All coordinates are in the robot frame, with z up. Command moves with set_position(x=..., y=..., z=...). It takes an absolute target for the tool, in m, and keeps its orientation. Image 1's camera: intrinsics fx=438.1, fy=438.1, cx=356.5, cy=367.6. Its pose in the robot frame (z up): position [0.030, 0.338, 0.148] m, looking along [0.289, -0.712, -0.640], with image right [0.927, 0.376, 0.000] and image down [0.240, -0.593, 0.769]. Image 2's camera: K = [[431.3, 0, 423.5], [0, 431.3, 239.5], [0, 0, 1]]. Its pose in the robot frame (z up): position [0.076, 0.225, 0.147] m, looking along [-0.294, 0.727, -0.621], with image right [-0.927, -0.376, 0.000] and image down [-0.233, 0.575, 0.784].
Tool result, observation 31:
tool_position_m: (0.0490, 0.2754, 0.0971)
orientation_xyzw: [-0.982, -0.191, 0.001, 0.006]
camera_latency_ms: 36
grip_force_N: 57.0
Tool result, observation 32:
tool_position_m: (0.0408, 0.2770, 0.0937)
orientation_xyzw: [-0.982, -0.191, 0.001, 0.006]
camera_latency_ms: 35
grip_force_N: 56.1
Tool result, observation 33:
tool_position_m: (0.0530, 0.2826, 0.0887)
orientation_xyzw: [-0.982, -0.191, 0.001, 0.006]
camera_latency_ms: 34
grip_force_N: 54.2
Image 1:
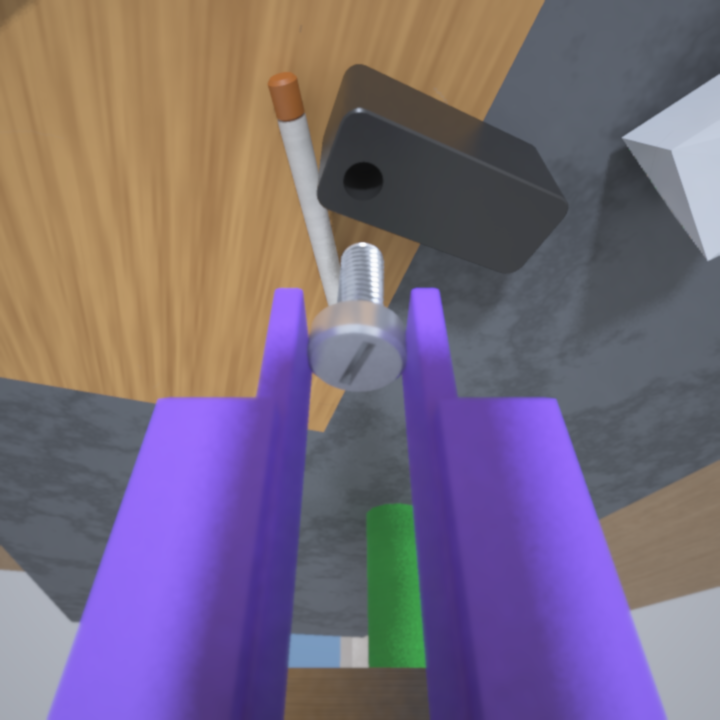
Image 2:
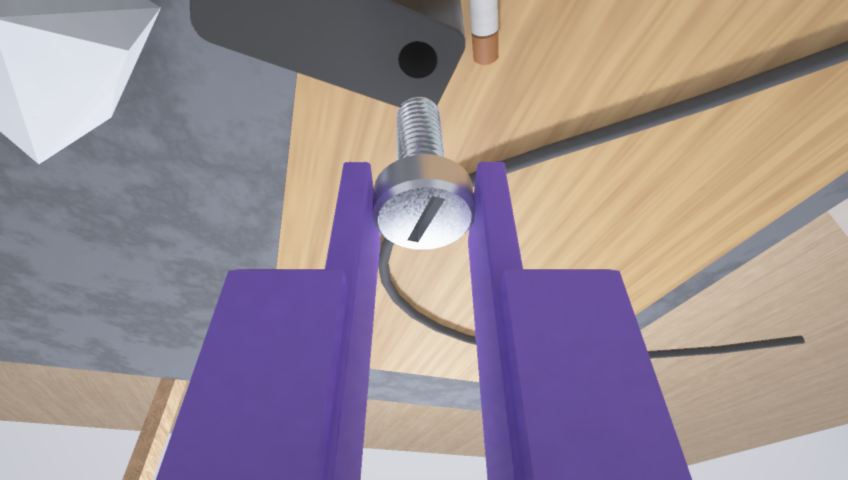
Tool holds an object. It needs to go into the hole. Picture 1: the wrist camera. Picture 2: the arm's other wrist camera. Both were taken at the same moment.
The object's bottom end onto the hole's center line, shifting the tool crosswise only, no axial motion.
set_position(x=0.0520, y=0.2860, z=0.0887)

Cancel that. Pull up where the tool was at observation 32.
(0.0408, 0.2770, 0.0937)

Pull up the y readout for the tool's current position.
0.2826 m

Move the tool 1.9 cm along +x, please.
set_position(x=0.0720, y=0.2826, z=0.0887)
